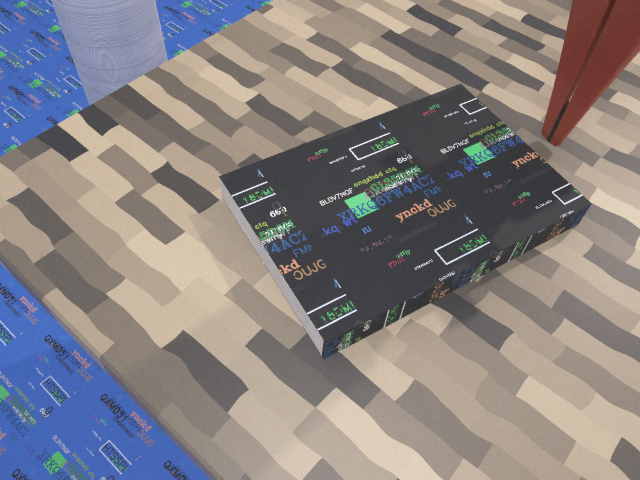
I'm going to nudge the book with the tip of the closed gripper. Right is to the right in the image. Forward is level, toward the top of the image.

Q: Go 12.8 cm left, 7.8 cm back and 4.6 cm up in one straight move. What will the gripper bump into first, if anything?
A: The book
